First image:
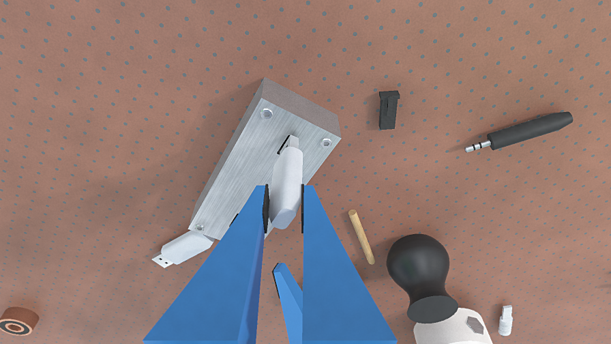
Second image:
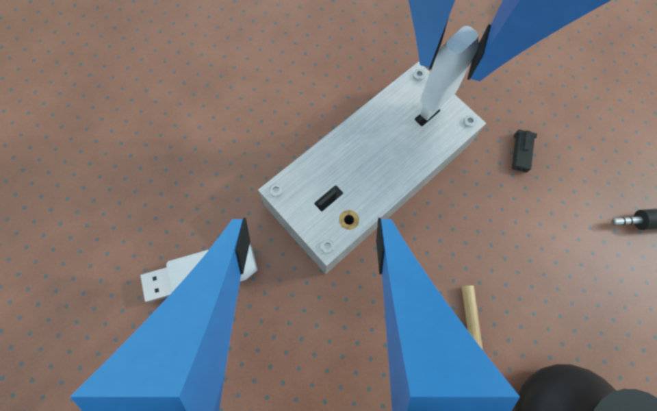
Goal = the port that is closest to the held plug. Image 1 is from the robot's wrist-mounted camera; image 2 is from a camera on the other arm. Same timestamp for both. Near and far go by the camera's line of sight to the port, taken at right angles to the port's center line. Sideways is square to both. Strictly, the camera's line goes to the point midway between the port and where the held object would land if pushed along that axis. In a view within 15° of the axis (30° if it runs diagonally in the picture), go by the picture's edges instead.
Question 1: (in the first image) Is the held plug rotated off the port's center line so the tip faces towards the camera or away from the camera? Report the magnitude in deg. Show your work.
Tip at (289, 145)
30 mm back along its center line: (286, 187)
If it were straight, that would be at (288, 184)
The difference has a component of 2.2 px away from the camera
At about 1.8 px/mm, that's 2.2 / 1.8 = 1.2 mm
Its rear end leans asin(1.2 / 30) = 2° that way, so its tip points towards the camera
=> towards, 2°
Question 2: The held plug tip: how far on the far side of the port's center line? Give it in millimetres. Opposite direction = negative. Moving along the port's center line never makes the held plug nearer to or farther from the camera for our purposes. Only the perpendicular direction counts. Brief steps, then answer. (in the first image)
The first image: tip at (289, 145), port at (287, 146)
The second image: tip at (432, 109), port at (427, 114)
Let g be the gap along the axis, d the offset away from the first image's camera, and s the offset to the right in the first image
s ≈ 1.0 mm
In the first image it looks -0.7 mm out along the axis: 0.56 g + 0.83 d = -0.7
In the second image it looks 3.0 mm out along the axis: 0.54 g - 0.84 d + 0.08 s = 3.0
Solving: g = 2.0 mm, d = -2.2 mm
=> -2.2
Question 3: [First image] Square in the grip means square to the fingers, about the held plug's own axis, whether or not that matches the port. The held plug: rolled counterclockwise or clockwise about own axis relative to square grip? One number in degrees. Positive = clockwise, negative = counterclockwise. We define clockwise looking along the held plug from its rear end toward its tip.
+28
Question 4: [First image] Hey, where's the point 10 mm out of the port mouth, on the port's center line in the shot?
(286, 158)
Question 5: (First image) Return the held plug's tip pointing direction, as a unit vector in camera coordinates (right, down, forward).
[0.01, -0.66, 0.75]
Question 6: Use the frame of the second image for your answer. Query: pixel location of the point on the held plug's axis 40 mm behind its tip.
(455, 54)
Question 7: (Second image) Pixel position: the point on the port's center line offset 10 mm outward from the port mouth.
(433, 103)
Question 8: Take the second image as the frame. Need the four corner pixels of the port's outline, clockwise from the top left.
(413, 119), (432, 102), (441, 110), (421, 126)
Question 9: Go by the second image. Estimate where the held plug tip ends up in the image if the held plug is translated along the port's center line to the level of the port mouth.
(431, 111)
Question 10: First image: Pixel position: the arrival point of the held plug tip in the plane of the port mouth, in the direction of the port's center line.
(289, 142)
